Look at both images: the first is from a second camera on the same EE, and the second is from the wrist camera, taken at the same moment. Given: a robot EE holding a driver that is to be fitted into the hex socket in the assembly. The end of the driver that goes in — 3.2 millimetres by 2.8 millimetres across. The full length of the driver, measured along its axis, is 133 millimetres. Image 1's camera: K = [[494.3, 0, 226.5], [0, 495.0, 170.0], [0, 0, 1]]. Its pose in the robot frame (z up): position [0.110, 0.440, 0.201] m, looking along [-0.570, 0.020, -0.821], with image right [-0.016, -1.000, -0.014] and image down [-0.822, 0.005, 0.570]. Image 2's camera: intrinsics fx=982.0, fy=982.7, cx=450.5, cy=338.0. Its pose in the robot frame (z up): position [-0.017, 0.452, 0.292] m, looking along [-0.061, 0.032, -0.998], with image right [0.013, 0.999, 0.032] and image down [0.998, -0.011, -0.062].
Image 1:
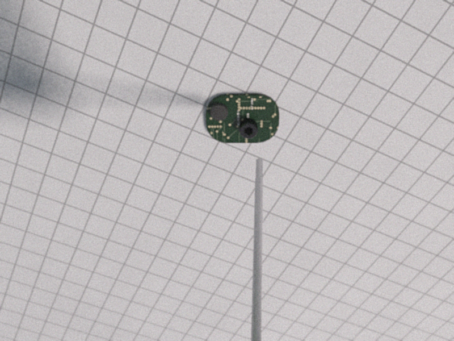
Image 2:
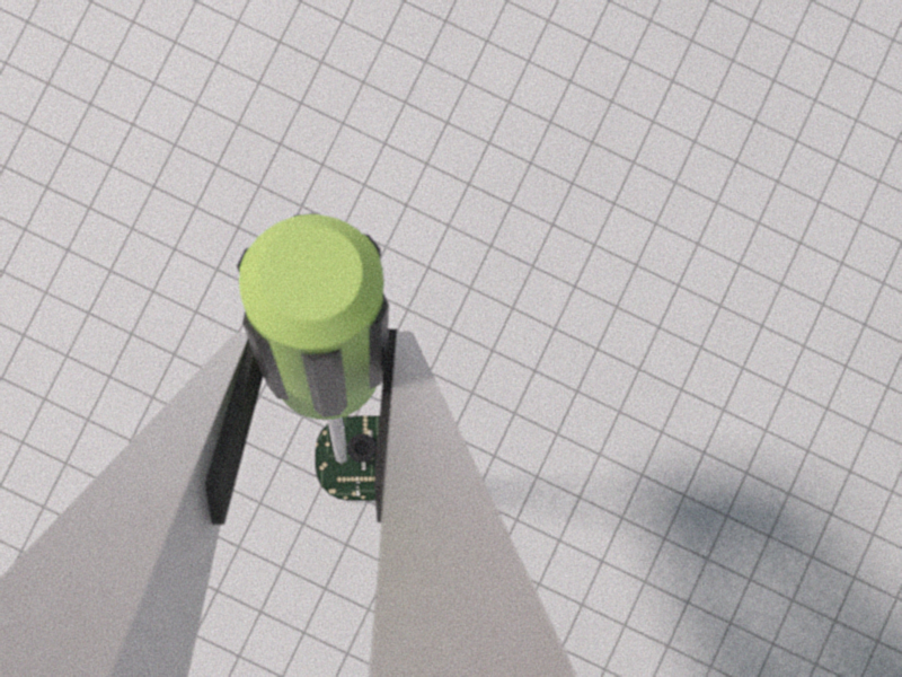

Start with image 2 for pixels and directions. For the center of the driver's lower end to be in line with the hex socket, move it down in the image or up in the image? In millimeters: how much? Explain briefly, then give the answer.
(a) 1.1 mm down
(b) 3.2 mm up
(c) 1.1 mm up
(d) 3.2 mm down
Tip at (341, 457), hex socket at (361, 448)
Gap along the axis ≈ 25.4 mm
Pushed straight in, it lands at (348, 452)
Its miss has a component of 3.9 px down in the image
Scale that way ≈ 3.49 px/mm
Offset = 3.9 / 3.49 = 1.1 mm
=> c

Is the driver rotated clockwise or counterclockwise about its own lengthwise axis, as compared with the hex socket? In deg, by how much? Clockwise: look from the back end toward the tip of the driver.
0°

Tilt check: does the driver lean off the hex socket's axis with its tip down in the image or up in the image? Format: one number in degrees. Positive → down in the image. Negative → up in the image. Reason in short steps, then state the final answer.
Tip at (341, 457)
50 mm back along its center line: (334, 413)
If it were straight, that would be at (322, 471)
The difference has a component of 57.5 px up in the image
At about 4.72 px/mm, that's 57.5 / 4.72 = 12.2 mm
Its back end leans asin(12.2 / 50) = 14° that way, so its tip points down in the image
=> 14

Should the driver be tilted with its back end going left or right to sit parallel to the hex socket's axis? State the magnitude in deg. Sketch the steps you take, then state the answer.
Tip at (341, 457)
50 mm back along its center line: (334, 413)
If it were straight, that would be at (322, 471)
The difference has a component of 10.3 px right
At about 4.71 px/mm, that's 10.3 / 4.71 = 2.2 mm
Its back end leans asin(2.2 / 50) = 3° that way, so its tip points left
=> left, 3°
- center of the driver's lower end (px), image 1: (259, 160)
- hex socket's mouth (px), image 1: (248, 131)
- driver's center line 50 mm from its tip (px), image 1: (257, 268)
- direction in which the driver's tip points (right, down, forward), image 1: [0.06, -0.75, 0.66]
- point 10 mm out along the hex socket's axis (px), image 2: (359, 450)
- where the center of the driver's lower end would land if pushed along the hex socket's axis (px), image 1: (257, 129)

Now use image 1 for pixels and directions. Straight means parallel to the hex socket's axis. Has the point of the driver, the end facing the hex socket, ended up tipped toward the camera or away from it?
Toward the camera

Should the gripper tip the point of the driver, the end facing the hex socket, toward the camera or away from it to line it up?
Away from it
